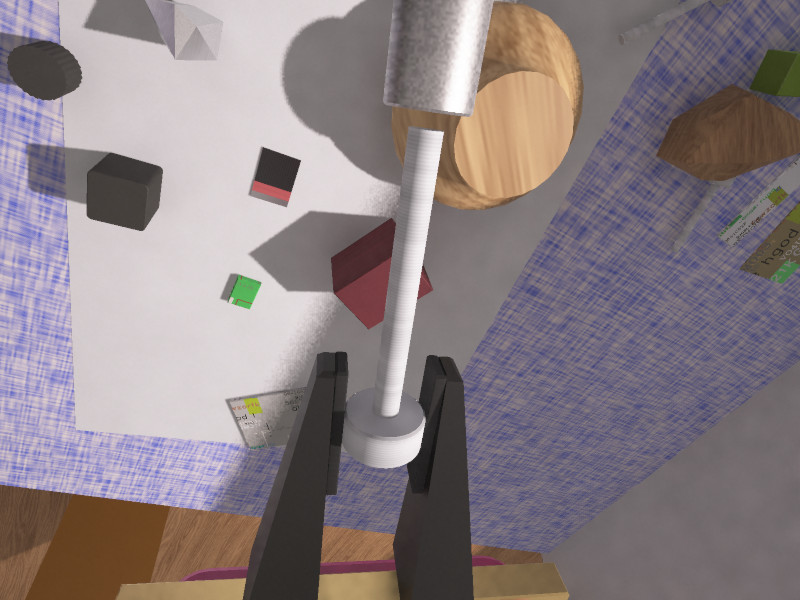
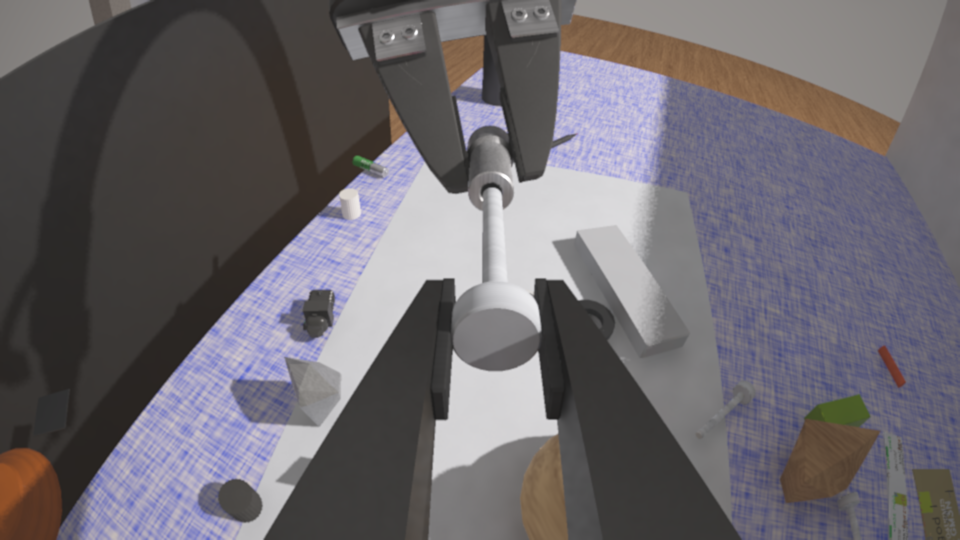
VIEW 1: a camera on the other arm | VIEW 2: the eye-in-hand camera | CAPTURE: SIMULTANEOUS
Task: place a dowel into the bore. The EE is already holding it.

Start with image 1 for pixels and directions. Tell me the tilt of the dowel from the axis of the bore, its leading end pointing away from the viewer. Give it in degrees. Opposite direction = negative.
0
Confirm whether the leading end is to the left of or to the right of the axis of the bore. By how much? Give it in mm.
right, 0.2 mm
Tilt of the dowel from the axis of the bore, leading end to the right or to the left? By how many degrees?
0°
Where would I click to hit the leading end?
(426, 129)
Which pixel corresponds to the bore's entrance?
(427, 110)
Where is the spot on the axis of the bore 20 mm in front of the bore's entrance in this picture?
(408, 241)
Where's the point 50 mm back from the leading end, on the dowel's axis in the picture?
(386, 401)
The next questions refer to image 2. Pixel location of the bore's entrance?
(491, 193)
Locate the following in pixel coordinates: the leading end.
(492, 196)
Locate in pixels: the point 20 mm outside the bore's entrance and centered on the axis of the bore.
(492, 226)
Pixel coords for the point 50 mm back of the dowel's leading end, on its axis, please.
(495, 308)
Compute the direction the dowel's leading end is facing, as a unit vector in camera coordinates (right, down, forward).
[0.00, -0.57, 0.82]
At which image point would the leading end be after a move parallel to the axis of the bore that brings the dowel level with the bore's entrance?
(491, 192)
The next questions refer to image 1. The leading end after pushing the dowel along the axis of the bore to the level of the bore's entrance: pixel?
(429, 110)
